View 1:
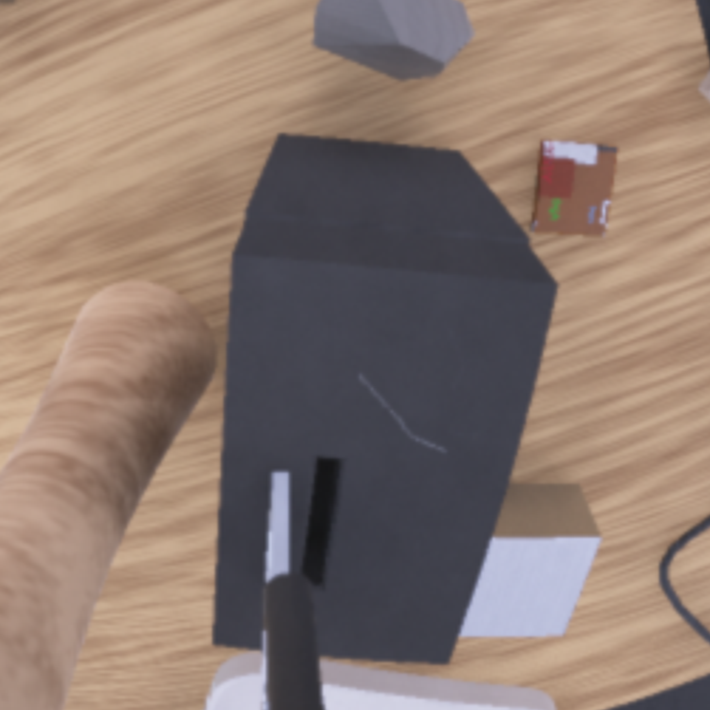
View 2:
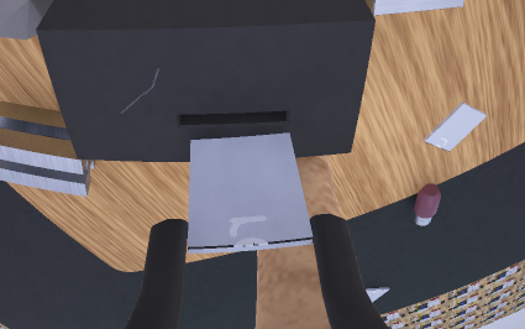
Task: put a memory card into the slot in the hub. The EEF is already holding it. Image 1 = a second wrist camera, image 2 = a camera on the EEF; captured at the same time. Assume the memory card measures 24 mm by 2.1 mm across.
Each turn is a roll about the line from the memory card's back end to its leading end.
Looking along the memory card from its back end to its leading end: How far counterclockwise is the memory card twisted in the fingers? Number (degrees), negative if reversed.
+1

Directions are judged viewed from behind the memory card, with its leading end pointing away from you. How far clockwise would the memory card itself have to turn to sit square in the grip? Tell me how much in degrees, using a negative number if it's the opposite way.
+1

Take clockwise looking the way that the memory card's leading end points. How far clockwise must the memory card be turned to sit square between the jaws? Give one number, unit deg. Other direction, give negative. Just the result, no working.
+1
